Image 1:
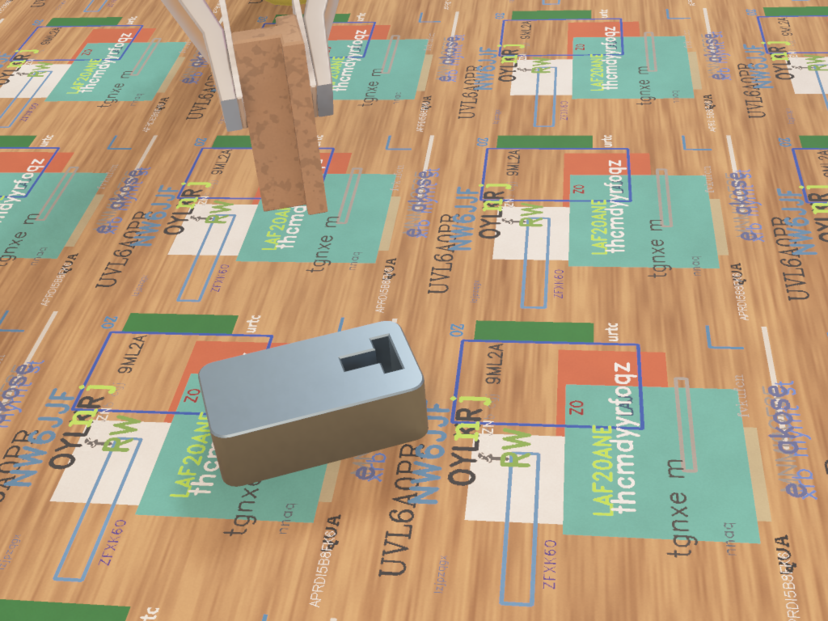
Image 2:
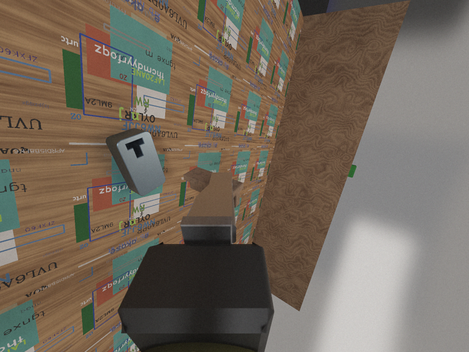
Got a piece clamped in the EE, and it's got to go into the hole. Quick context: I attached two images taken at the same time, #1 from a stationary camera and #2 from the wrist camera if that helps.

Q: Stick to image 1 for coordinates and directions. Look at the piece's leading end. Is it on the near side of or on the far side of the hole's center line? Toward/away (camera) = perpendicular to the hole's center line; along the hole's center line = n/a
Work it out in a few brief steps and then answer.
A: Image 1: tip at (293, 201), hole at (369, 357)
Image 2: tip at (191, 178), hole at (137, 149)
Let g be the gap along the axis, d the offset away from image 1's camera, and s the offset to the right in image 1
s ≈ -19.2 mm
In image 1 it looks 55.7 mm out along the axis: 0.76 g + 0.66 d + 0.02 s = 55.7
In image 2 it looks 59.2 mm out along the axis: 0.53 g - 0.7 d - 0.49 s = 59.2
Solving: g = 81.8 mm, d = -9.2 mm
Final answer: near side
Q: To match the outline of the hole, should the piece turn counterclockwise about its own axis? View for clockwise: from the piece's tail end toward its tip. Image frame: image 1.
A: yes
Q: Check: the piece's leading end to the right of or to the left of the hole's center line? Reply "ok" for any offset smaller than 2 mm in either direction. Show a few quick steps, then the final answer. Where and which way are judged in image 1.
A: Tip at (293, 201), hole at (369, 357)
Gap along the axis ≈ 82.3 mm
Pushed straight in, it lands at (322, 380)
Its miss has a component of 49.5 px left
Scale that way ≈ 2.58 px/mm
Offset = 49.5 / 2.58 = 19.2 mm
Final answer: left
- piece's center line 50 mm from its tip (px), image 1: (271, 67)
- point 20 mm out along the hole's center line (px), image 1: (364, 318)
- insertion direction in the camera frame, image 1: [0.07, 0.78, 0.63]
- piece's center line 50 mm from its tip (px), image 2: (227, 193)
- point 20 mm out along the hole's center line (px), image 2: (146, 152)
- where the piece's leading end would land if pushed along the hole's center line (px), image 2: (147, 161)
